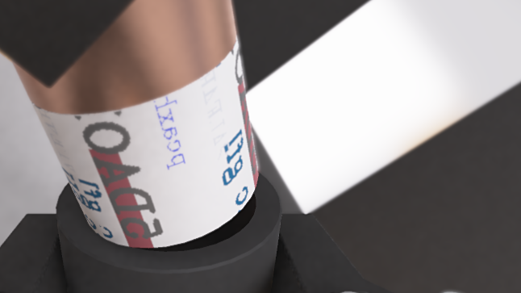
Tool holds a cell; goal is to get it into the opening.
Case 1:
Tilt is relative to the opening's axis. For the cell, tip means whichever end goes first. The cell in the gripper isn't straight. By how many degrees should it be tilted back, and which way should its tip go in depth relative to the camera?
7°, tip toward the camera
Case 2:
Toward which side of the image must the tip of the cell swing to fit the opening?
Left
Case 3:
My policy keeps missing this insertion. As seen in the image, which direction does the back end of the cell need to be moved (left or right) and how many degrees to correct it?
Right, 13 degrees
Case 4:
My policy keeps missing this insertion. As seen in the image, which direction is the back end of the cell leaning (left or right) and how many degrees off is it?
Left, 13 degrees
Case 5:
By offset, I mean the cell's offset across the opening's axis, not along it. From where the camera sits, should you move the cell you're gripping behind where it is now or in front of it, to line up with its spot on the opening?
Behind
